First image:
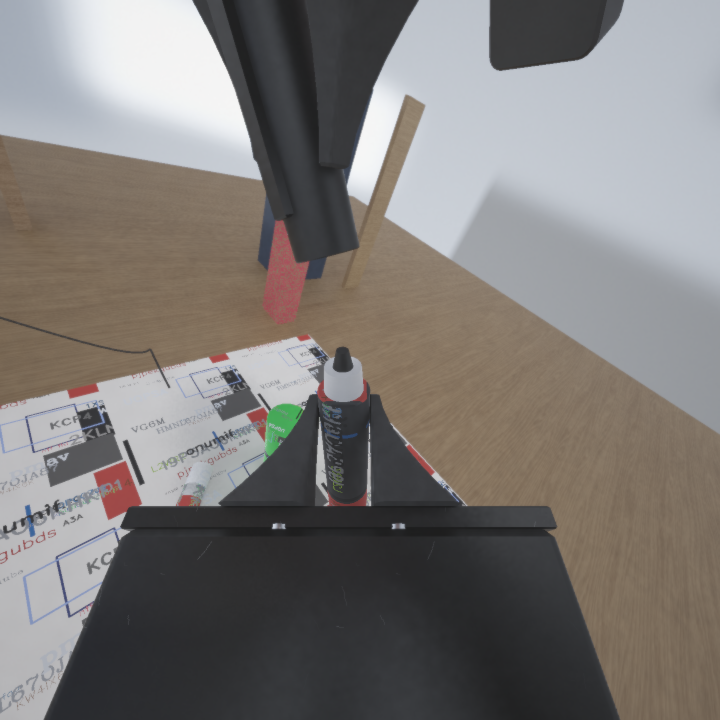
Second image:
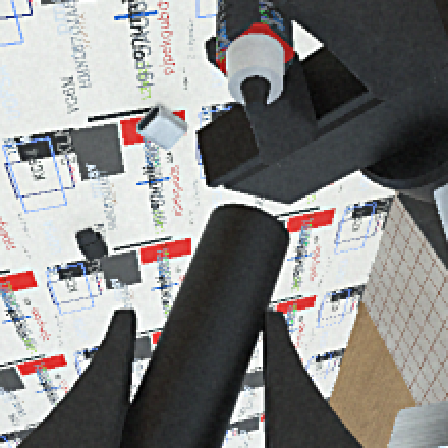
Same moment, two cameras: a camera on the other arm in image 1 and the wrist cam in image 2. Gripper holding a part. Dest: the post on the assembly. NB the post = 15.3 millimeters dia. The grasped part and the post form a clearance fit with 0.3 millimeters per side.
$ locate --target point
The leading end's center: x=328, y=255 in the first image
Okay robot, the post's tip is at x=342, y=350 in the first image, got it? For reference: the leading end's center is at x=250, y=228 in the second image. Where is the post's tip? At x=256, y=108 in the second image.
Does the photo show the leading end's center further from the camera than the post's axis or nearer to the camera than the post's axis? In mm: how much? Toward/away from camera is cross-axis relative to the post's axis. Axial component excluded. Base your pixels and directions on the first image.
0 mm
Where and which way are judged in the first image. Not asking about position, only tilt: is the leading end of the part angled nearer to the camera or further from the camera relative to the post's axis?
Nearer
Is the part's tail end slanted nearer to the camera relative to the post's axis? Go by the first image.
No
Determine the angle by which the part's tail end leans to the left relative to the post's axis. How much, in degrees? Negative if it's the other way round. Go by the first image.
12
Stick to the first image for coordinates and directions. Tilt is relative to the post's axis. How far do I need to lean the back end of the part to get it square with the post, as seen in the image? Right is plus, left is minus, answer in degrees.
12°
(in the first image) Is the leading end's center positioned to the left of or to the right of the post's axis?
Left
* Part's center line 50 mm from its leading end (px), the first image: x=268, y=23
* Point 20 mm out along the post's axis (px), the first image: x=340, y=296
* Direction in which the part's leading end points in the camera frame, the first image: [0.23, 0.90, 0.37]
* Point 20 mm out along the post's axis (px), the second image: x=257, y=174
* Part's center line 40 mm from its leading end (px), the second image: x=186, y=396
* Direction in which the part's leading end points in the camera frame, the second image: [0.33, -0.83, 0.46]
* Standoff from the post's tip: 33 mm
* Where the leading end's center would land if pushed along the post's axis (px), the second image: x=248, y=115
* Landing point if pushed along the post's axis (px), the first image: x=333, y=351
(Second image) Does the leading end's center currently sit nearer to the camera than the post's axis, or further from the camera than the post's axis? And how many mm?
Further, 3 mm
